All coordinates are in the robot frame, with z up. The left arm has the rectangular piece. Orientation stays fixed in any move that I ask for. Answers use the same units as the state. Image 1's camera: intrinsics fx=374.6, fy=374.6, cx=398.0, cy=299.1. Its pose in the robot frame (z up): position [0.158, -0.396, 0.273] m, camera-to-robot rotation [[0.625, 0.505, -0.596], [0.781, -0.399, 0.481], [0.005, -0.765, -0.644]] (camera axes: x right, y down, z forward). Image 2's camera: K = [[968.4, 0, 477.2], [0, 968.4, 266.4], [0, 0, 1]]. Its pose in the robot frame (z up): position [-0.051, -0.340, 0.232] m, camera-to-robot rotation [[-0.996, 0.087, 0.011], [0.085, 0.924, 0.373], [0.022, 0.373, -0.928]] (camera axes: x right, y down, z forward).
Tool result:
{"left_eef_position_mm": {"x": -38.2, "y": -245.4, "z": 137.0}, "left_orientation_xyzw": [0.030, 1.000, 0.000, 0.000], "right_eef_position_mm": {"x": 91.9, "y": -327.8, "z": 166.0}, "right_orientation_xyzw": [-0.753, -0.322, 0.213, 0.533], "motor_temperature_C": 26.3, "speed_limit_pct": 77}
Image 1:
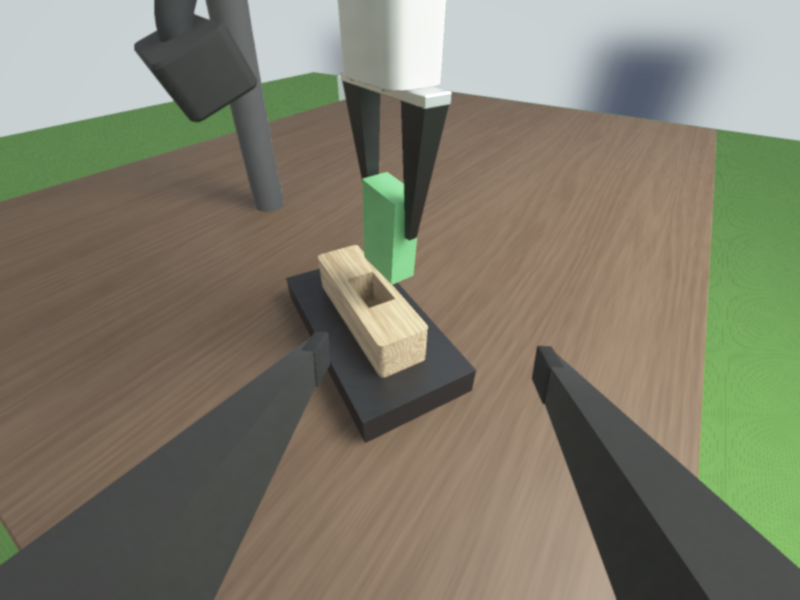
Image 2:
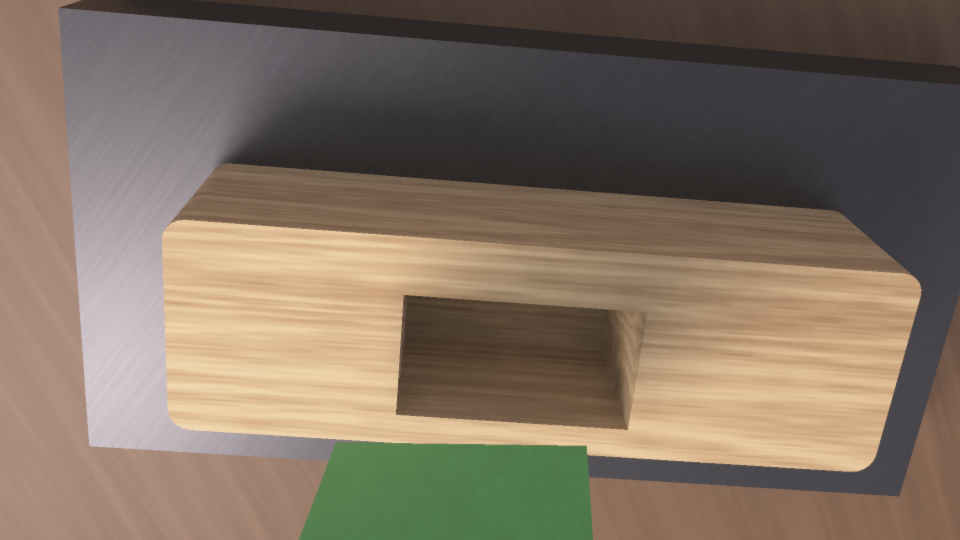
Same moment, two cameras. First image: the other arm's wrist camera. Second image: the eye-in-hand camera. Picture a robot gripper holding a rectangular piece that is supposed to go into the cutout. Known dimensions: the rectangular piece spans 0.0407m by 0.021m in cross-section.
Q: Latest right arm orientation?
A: [-0.753, -0.322, 0.213, 0.533]

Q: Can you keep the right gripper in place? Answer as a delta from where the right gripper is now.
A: {"x": 0.0, "y": 0.0, "z": 0.0}
